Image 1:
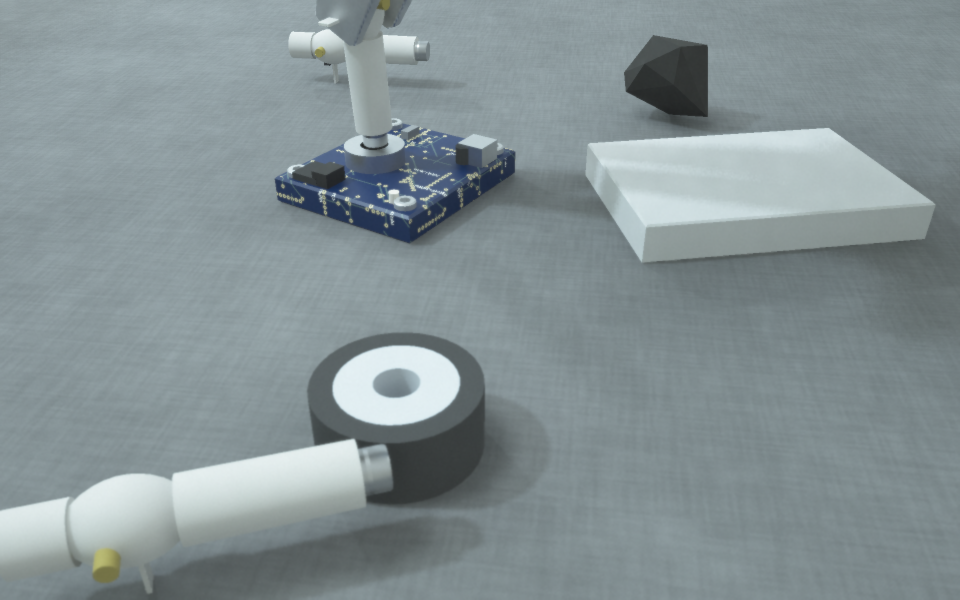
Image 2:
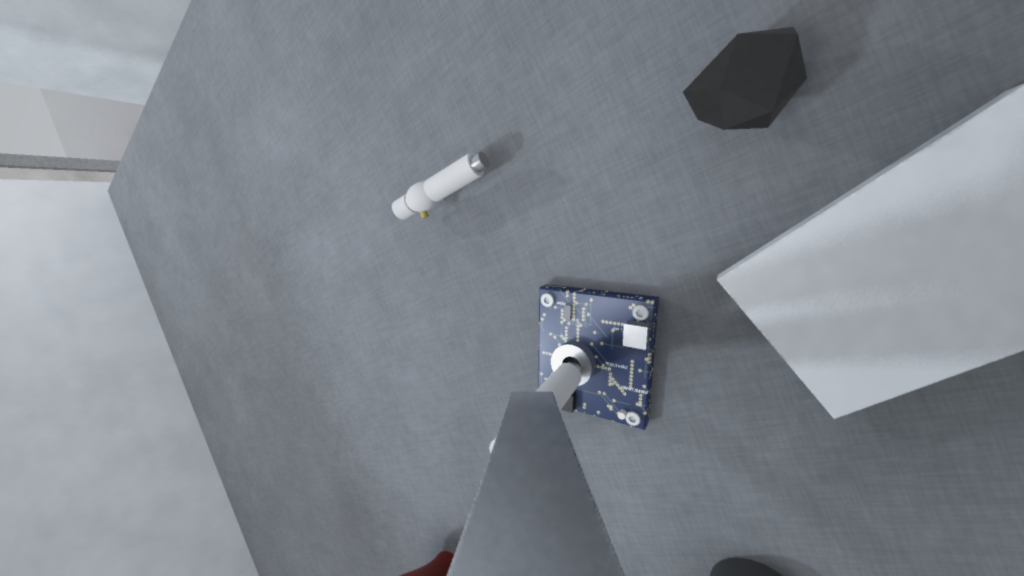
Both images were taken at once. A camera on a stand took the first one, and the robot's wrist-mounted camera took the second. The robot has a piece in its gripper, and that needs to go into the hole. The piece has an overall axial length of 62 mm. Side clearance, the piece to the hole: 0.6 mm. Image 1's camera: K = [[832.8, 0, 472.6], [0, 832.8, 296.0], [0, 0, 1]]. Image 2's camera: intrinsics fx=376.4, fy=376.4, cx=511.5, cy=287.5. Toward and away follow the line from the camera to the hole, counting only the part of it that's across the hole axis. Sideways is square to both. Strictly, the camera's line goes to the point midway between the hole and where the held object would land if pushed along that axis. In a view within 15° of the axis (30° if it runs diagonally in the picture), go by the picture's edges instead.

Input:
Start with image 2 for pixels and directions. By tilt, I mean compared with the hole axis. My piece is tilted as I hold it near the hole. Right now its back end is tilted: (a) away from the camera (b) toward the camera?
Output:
a

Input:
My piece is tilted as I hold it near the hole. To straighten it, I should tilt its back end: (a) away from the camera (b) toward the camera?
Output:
b

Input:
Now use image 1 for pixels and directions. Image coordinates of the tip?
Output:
(375, 142)

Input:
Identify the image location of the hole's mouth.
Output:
(374, 144)

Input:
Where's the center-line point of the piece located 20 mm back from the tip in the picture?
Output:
(368, 84)

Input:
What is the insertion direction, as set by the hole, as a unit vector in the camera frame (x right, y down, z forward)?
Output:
[0.01, 0.84, 0.54]

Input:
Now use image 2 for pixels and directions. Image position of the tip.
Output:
(573, 369)

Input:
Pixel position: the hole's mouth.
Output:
(570, 365)

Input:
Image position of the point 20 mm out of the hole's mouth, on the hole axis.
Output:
(553, 382)

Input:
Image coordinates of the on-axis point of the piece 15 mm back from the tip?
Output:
(560, 385)

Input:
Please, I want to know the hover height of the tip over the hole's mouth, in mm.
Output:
1 mm

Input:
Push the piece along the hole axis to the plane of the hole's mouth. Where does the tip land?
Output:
(574, 368)

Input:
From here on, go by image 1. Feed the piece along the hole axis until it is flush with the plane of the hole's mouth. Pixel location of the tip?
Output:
(376, 146)
